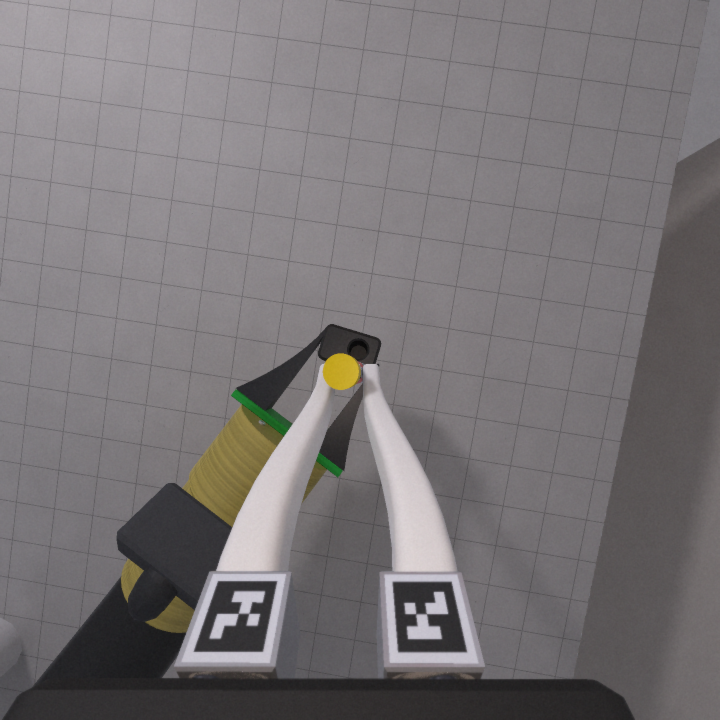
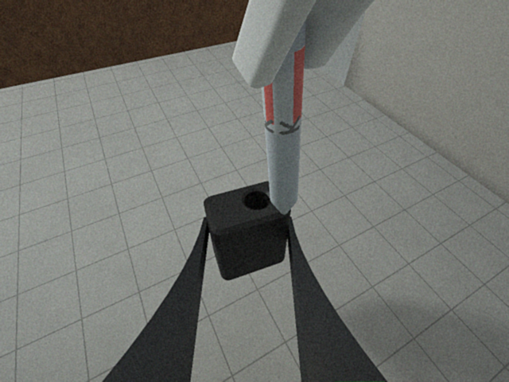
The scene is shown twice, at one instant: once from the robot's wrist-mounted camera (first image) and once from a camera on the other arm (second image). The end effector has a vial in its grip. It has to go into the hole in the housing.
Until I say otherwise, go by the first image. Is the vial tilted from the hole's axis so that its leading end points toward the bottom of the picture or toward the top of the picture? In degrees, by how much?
0.0°
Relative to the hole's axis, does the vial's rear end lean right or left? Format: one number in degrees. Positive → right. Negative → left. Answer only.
-5.9
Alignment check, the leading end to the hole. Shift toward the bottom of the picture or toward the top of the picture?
up
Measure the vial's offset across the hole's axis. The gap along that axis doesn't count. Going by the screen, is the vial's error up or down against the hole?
The error is down on the screen.
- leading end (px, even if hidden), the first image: (363, 373)
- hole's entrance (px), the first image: (358, 349)
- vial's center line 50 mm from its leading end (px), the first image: (355, 372)
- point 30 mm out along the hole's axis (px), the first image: (358, 345)
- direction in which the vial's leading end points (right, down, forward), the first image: [0.10, 0.04, 0.99]
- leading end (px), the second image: (284, 211)
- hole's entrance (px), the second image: (256, 198)
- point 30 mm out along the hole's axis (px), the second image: (256, 150)
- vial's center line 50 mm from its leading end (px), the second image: (282, 122)
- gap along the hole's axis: 2.2 mm
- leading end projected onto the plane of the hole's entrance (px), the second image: (283, 214)
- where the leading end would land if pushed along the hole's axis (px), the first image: (363, 373)
